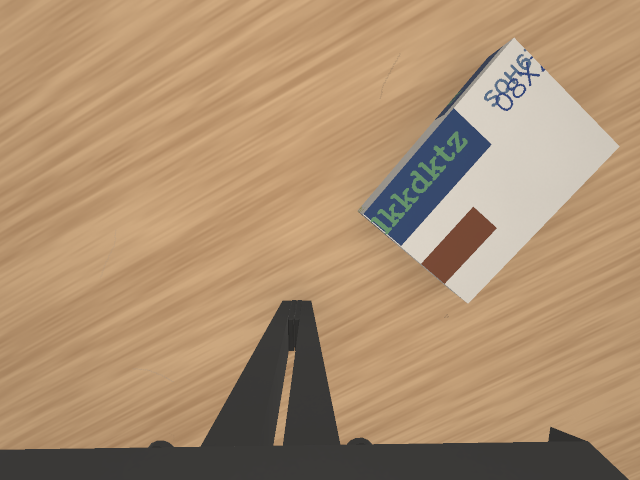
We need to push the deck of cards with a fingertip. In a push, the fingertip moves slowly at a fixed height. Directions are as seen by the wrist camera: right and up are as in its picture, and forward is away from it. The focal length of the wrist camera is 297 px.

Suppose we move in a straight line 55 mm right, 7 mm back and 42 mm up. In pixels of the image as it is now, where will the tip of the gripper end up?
[413, 227]

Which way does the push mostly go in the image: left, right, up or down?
right

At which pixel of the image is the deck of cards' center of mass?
[477, 181]

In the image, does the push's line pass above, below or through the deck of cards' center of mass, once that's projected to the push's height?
Through it

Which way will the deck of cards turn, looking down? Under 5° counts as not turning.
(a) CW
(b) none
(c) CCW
b
